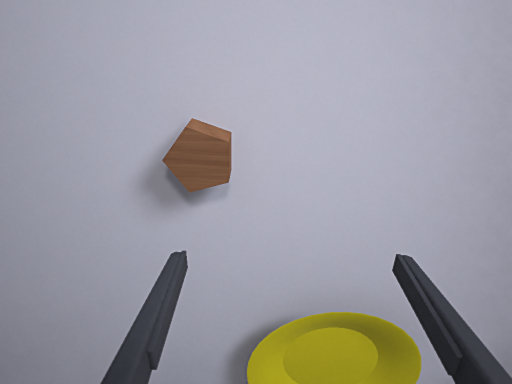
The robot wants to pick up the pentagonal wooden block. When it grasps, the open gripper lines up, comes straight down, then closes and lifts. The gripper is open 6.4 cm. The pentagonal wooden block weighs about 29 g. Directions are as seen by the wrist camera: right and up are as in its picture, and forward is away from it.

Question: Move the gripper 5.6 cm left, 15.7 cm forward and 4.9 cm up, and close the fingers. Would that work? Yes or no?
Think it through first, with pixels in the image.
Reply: Open fingertips: [158, 156] and [239, 157]
Their height above the table: 1.4 cm
Way in: clear.
The fingers overlap it by 1.1 cm from their tips.
Width at the pads: 5.0 cm
Once gripped, the pads press on it head-on.
Weight: about 29 g
Center of mass: [201, 155], 0.2 cm horizontally from the middle of where it's gripped
The pads can hold that.
Answer: Yes
